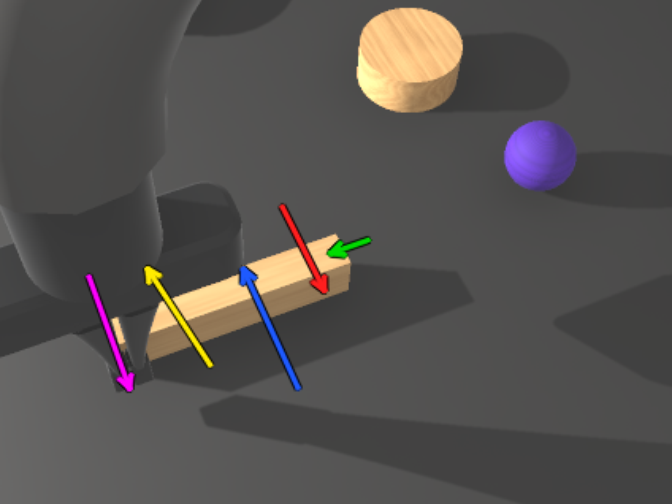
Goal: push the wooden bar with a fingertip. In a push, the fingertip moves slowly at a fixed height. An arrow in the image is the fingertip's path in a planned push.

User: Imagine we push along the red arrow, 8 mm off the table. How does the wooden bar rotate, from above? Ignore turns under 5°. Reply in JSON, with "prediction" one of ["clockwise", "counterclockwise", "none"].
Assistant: {"prediction": "clockwise"}
